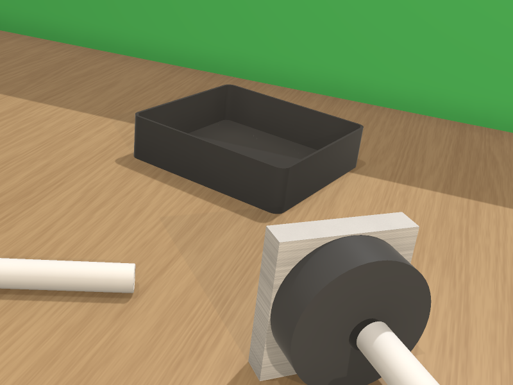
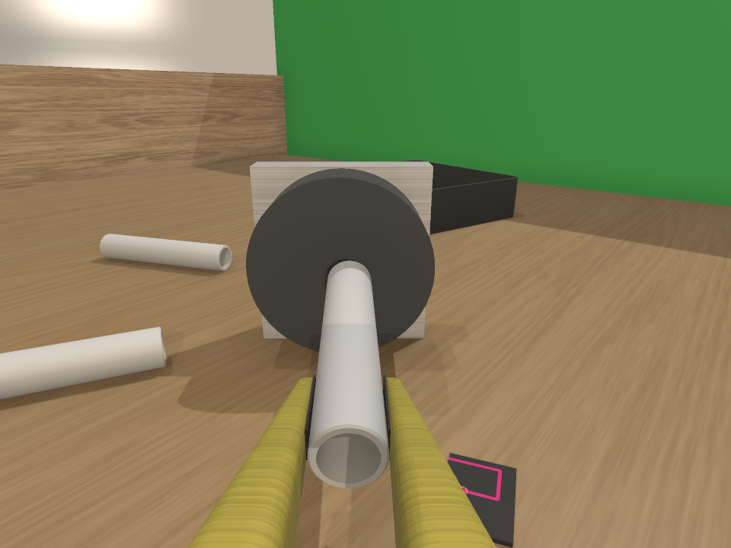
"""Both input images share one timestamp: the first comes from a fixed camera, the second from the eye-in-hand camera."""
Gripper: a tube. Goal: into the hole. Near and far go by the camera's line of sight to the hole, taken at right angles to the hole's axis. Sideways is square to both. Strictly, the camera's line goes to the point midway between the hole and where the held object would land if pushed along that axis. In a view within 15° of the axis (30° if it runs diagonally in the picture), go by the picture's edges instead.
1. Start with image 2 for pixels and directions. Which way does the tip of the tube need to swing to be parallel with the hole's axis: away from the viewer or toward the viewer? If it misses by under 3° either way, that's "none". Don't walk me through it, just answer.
none
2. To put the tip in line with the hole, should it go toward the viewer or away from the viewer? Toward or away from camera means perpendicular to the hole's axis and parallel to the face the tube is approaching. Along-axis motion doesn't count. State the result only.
away
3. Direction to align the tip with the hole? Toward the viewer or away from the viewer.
away
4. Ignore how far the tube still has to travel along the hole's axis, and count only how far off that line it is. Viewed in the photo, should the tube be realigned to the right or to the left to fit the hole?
Left
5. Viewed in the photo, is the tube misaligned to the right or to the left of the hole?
Right
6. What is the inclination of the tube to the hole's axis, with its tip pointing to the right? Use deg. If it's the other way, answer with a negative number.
-1
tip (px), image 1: (372, 336)
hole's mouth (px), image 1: (366, 334)
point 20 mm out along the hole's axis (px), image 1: (385, 357)
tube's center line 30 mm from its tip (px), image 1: (402, 372)
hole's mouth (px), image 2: (346, 280)
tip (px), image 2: (349, 281)
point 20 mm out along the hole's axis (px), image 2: (345, 298)
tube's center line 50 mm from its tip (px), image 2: (349, 335)
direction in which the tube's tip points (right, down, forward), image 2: [-0.02, -0.38, 0.93]
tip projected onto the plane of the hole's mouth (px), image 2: (349, 278)
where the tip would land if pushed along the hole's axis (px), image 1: (368, 332)
